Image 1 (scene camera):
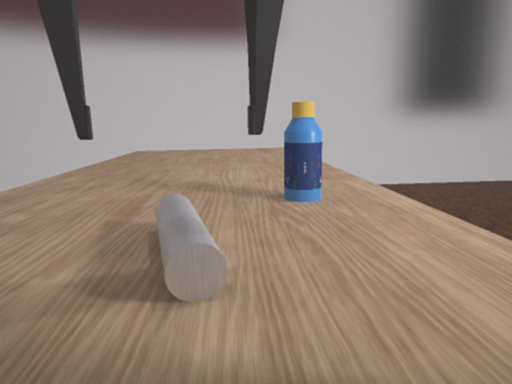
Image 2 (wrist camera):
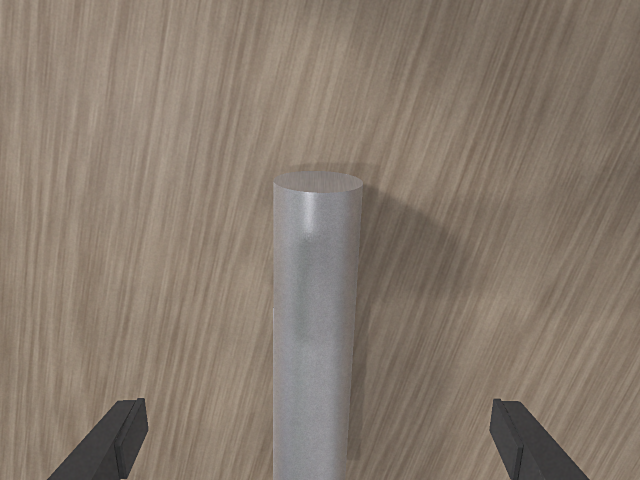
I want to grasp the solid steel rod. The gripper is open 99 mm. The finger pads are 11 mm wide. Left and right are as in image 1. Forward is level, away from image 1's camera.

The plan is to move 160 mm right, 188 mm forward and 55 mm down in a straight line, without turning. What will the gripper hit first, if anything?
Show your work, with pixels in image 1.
Path of the gripper's tip: [176, 137] to [348, 175]
Height above the table: 89 mm to 33 mm
Nothing is in the way.
Answer: Nothing
